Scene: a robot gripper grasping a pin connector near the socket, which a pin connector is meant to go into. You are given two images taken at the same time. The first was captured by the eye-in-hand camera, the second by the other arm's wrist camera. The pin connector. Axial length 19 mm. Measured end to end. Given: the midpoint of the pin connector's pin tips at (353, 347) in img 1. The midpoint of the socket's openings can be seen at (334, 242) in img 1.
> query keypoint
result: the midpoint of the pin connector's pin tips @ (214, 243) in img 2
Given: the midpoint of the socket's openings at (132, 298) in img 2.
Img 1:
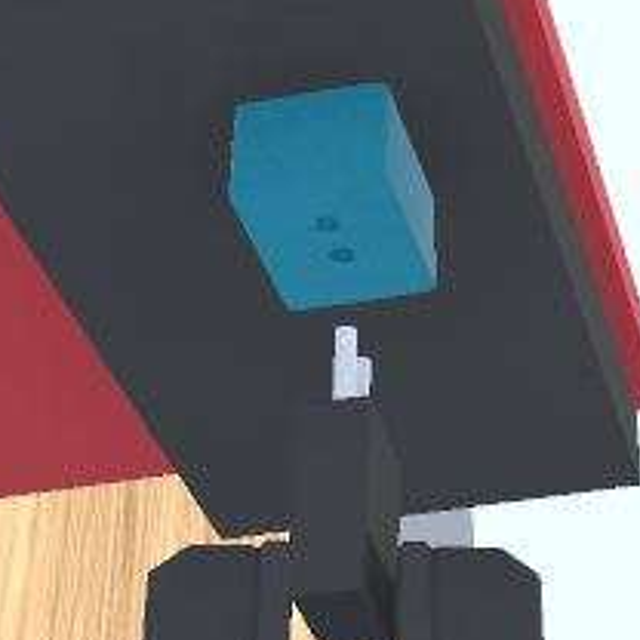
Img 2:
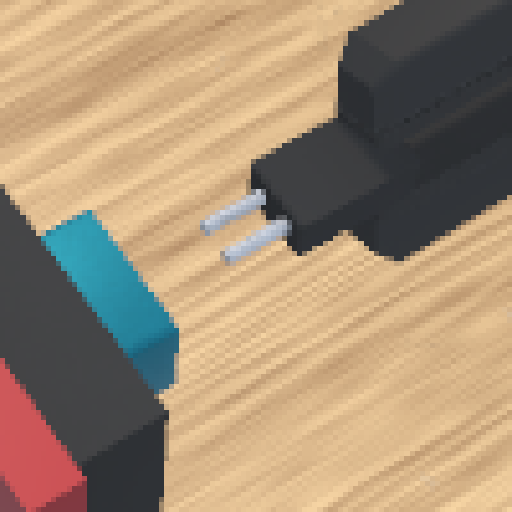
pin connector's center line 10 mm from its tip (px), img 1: (347, 487)
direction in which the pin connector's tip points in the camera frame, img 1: [0.00, -0.74, 0.68]
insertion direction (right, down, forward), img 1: [-0.01, -0.74, 0.67]
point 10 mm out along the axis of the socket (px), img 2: (228, 243)
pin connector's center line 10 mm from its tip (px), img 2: (310, 190)
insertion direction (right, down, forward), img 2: [-0.84, 0.51, -0.18]
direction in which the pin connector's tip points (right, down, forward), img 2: [-0.85, 0.50, -0.18]
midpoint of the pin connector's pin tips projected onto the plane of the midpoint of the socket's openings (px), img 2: (132, 289)
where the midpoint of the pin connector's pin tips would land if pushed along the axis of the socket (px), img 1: (355, 239)
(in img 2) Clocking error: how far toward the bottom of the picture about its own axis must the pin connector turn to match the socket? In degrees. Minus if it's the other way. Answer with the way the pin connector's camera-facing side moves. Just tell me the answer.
2
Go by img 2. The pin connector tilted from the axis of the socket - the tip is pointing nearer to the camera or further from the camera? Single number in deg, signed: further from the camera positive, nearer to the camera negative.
0
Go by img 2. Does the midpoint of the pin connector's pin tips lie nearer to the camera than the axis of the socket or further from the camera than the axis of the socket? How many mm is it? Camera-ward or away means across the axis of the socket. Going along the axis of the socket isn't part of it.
1 mm nearer
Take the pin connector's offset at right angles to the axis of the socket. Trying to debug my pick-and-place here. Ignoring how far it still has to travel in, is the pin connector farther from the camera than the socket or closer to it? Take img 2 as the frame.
Closer
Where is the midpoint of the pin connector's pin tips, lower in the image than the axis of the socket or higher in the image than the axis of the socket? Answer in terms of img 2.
higher
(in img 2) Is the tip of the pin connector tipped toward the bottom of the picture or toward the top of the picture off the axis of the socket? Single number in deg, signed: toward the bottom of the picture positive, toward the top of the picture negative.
-1
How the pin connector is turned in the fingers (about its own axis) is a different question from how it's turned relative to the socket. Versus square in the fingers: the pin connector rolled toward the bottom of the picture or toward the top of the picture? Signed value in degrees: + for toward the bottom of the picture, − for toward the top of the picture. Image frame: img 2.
15
